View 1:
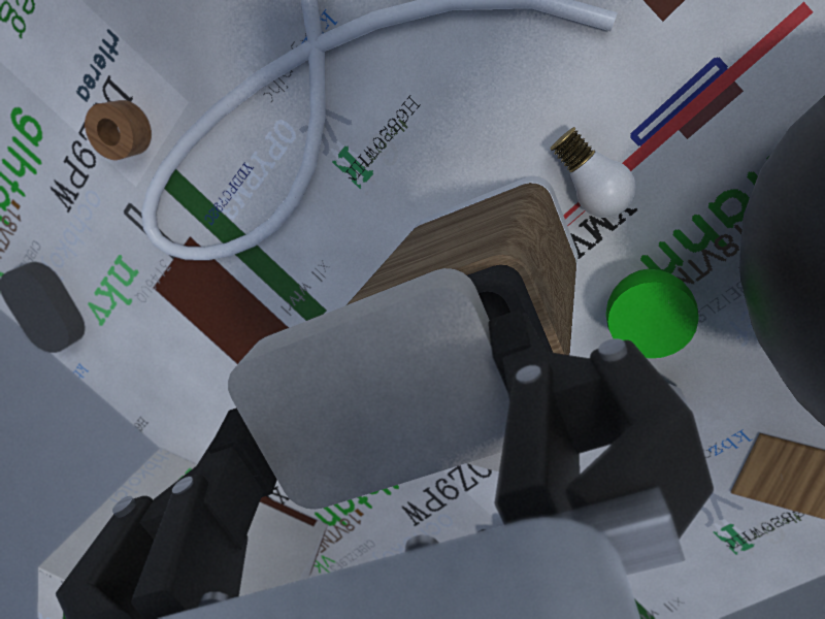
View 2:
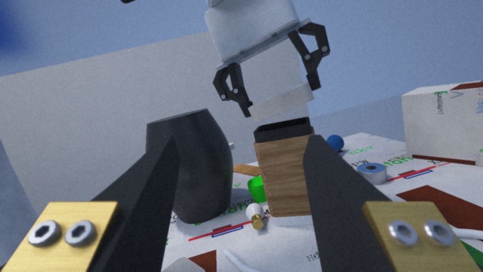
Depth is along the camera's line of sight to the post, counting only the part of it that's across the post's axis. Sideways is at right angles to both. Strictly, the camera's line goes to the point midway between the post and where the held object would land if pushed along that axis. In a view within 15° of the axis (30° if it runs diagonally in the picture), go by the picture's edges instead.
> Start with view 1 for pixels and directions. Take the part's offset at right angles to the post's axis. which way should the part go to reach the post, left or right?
right
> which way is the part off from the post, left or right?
left
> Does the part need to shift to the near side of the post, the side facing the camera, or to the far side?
far
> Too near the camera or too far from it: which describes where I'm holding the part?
Too near the camera.
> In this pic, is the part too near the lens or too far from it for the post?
Too near
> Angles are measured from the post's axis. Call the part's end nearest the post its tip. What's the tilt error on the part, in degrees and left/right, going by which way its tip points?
6° left
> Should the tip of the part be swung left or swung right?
It should be swung right.
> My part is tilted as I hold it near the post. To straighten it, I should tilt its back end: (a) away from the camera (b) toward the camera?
a
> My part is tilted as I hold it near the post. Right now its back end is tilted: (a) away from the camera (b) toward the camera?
b
